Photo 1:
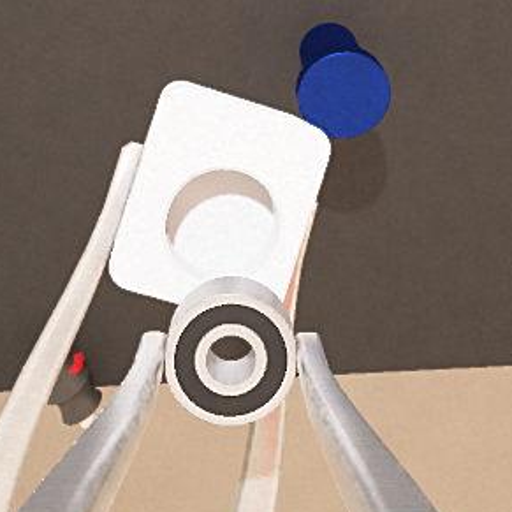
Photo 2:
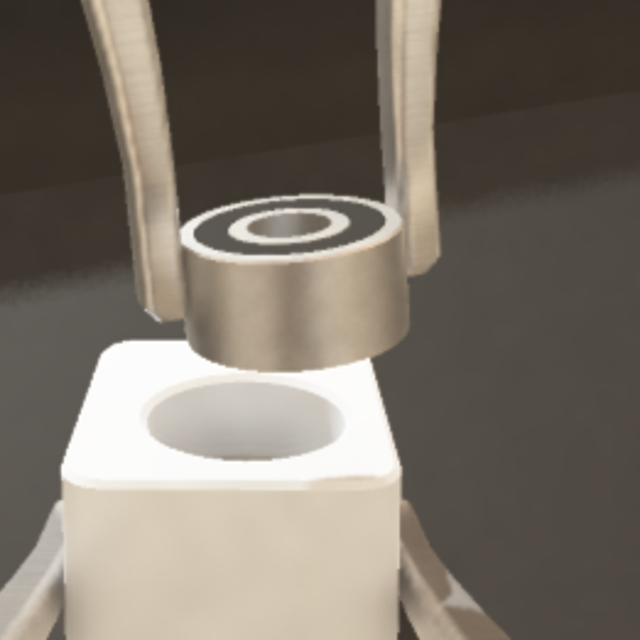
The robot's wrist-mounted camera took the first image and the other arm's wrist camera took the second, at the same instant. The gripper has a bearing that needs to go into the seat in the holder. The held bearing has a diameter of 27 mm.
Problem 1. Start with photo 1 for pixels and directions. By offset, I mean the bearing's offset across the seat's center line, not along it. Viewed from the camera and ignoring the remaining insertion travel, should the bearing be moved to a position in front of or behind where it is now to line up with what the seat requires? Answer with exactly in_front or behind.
in_front
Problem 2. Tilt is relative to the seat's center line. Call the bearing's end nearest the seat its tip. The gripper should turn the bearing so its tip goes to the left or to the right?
So the tip goes to the left.
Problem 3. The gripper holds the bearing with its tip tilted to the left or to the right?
The tip is tilted to the right.
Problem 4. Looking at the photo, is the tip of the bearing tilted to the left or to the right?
To the right.
